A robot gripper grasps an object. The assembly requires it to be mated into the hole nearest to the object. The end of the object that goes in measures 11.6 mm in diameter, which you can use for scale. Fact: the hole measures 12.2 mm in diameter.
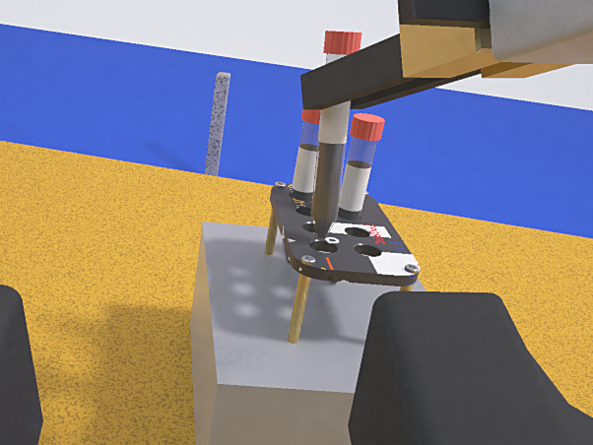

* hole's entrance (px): (323, 246)
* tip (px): (321, 239)
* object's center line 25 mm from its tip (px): (327, 183)
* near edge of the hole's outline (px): (322, 251)
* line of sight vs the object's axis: 73.2°
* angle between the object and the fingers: 71.7°
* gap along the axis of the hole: 2.1 mm
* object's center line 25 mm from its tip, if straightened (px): (332, 186)
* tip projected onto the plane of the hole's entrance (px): (320, 243)
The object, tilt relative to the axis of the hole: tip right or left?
right
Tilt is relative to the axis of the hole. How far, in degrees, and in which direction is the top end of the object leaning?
5.1° to the left
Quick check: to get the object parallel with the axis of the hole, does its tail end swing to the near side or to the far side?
near side
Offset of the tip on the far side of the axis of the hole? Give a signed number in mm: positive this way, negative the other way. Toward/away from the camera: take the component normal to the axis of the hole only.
2.2
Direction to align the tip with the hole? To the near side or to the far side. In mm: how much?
2.2 mm to the near side
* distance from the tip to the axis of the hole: 2.7 mm
